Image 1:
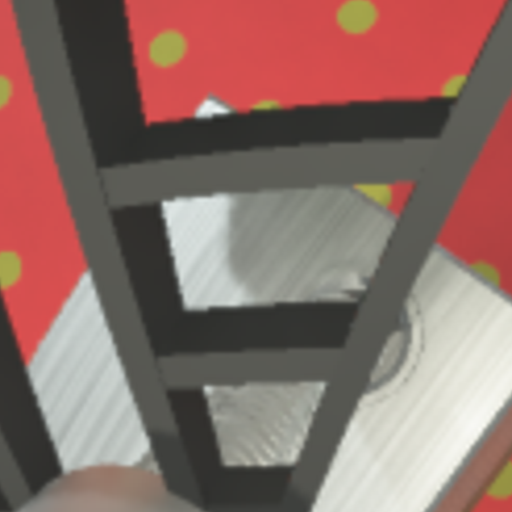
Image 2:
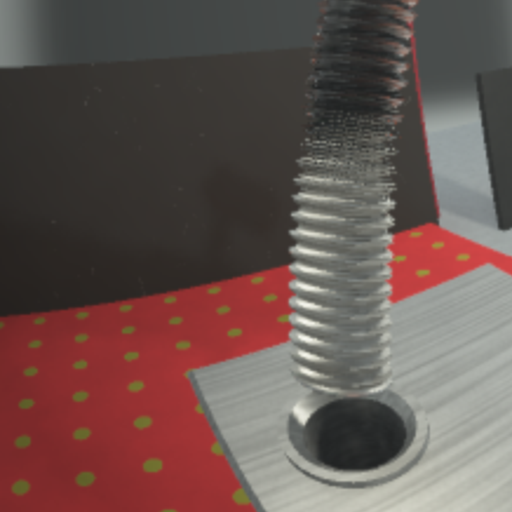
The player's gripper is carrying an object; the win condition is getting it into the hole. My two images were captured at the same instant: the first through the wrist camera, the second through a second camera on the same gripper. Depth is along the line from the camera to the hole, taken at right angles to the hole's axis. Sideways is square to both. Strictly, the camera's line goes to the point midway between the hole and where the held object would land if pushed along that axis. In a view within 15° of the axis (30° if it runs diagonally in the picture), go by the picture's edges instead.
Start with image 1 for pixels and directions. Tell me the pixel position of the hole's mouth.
[351, 336]
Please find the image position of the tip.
[338, 339]
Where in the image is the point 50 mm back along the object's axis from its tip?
[234, 461]
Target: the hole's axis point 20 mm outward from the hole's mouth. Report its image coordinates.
[321, 319]
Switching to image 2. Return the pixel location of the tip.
[341, 378]
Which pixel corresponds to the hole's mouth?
[351, 424]
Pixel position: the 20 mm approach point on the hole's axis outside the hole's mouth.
[319, 330]
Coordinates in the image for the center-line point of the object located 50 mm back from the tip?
[359, 59]
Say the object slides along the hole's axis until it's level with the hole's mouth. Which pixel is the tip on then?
[354, 417]
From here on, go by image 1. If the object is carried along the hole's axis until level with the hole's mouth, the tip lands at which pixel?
[351, 346]
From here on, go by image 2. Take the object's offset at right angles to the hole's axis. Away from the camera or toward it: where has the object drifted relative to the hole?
Away from it
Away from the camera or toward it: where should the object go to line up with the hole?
Toward it
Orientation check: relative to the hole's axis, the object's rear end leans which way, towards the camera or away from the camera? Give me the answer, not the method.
away
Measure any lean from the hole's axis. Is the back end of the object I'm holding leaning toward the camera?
No.
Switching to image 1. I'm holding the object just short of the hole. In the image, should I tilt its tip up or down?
Down
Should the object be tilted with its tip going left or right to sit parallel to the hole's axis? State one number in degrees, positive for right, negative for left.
-2
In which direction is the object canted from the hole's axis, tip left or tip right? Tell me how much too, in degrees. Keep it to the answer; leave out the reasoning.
right, 2 deg
